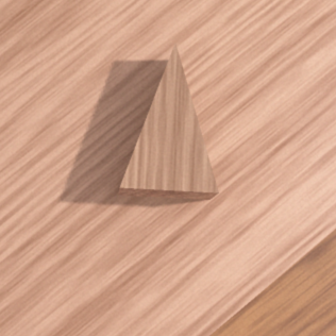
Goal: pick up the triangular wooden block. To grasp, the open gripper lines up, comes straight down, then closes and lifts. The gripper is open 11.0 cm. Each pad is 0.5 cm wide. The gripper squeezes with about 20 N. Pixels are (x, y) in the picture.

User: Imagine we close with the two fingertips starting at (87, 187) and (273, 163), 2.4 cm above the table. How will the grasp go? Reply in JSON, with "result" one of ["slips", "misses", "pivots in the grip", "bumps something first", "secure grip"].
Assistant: {"result": "secure grip"}
